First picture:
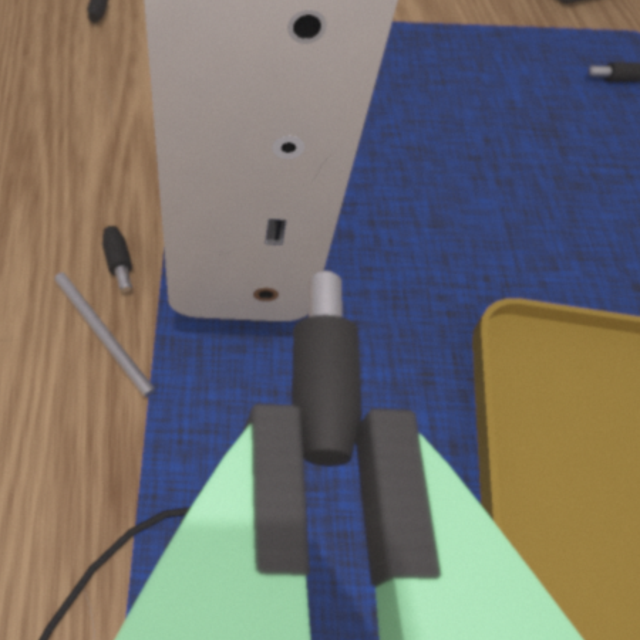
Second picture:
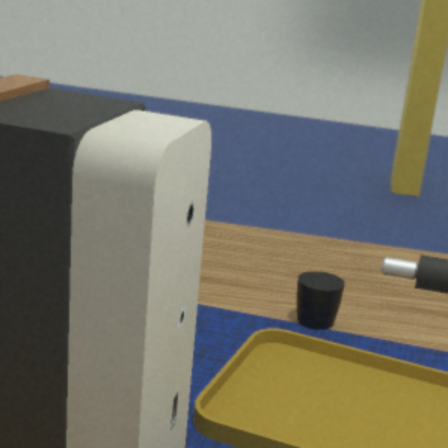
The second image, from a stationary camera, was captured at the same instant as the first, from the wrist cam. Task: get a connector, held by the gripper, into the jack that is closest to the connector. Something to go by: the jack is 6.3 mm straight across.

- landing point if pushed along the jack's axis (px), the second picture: (190, 230)

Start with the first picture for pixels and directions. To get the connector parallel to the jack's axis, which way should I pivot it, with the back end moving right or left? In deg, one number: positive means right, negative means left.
2
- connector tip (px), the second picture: (382, 265)
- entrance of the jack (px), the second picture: (190, 214)
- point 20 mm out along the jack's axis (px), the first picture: (310, 87)
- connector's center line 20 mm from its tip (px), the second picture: (447, 276)

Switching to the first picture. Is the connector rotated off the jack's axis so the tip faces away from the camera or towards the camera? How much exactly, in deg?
away, 2°
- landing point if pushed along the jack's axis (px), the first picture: (310, 50)
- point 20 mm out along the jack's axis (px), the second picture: (251, 224)
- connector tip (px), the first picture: (324, 277)
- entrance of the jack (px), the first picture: (307, 26)

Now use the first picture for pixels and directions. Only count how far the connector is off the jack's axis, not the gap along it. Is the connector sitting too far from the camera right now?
Yes

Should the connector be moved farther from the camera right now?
No

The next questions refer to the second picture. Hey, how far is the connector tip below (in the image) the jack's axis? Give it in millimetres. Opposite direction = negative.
5.2

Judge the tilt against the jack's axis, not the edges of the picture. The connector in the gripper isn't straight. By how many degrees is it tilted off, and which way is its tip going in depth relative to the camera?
3°, tip away from the camera

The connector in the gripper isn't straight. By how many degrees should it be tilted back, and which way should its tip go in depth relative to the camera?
3°, tip toward the camera
